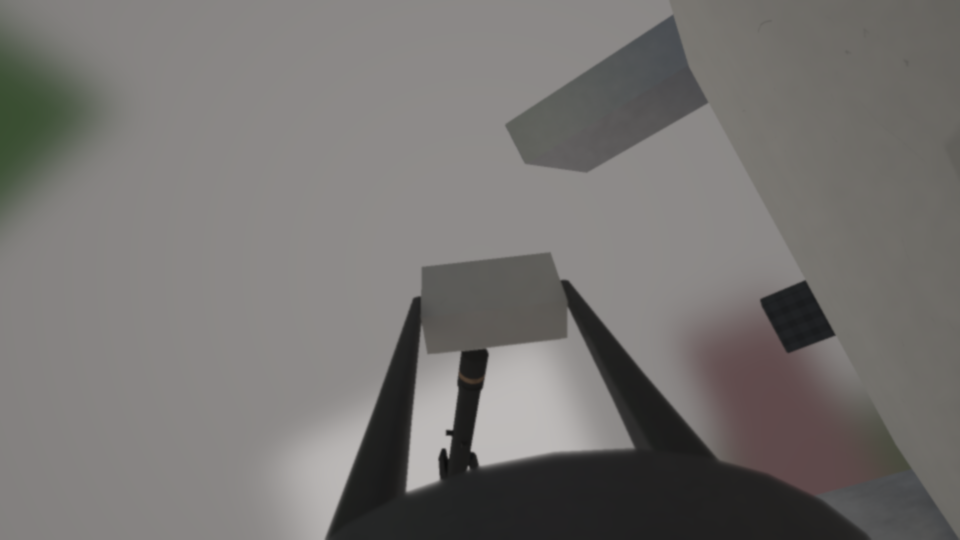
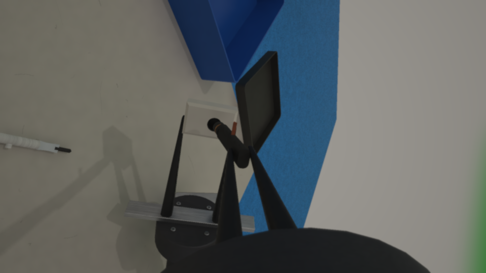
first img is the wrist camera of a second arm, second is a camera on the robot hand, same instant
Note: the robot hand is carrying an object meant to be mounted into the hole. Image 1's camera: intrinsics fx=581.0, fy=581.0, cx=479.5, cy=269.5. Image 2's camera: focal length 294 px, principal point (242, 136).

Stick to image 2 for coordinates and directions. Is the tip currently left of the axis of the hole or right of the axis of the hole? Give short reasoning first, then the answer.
Tip at (218, 127), hole at (214, 124)
Gap along the axis ≈ 12.1 mm
Pushed straight in, it lands at (218, 122)
Its miss has a component of 4.4 px right
Scale that way ≈ 1.23 px/mm
Offset = 4.4 / 1.23 = 3.6 mm
Answer: Right

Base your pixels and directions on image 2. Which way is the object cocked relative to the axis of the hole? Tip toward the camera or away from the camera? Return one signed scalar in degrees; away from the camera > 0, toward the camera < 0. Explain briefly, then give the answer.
Tip at (218, 127)
50 mm back along its center line: (235, 148)
If it were straight, that would be at (219, 152)
The difference has a component of 3.0 px toward the camera
At about 1.49 px/mm, that's 3.0 / 1.49 = 2.0 mm
Its back end leans asin(2.0 / 50) = 2° that way, so its tip points away from the camera
Answer: 2

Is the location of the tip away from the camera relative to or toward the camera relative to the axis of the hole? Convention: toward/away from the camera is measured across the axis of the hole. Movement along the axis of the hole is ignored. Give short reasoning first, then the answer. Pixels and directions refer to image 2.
Image 2: tip at (218, 127), hole at (214, 124)
Image 1: tip at (475, 352), hole at (482, 327)
Let g be the gap along the axis, d the offset away from image 2's camera, and s the offset to the right in image 2
s ≈ 3.6 mm
In image 2 it looks 1.8 mm out along the axis: 0.3 g + 0.95 d - 0.02 s = 1.8
In image 1 it looks 8.0 mm out along the axis: 0.78 g + 0.61 d - 0.09 s = 8.0
Solving: g = 12.1 mm, d = -1.9 mm
Answer: Toward
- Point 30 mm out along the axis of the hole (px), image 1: (489, 395)
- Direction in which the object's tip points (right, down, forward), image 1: [0.12, -0.80, -0.59]
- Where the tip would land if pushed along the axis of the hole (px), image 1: (471, 323)
